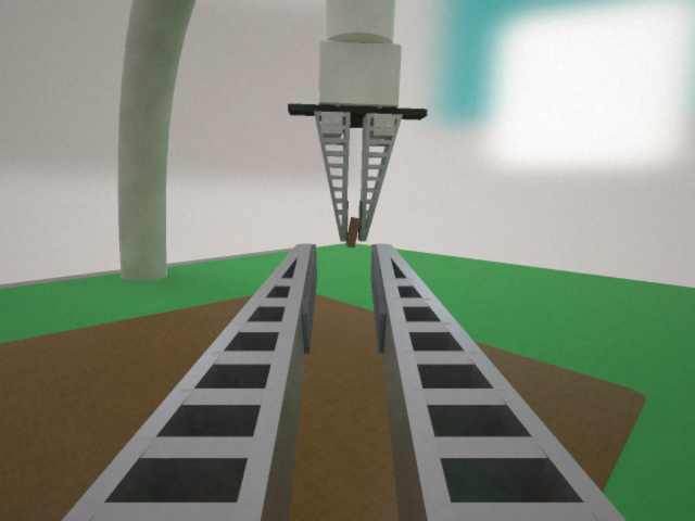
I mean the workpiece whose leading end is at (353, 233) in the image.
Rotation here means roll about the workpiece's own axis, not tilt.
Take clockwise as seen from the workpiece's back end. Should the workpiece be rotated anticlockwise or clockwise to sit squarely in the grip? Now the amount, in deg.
10° clockwise
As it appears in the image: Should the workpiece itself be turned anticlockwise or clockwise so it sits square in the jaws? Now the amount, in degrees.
10° anticlockwise
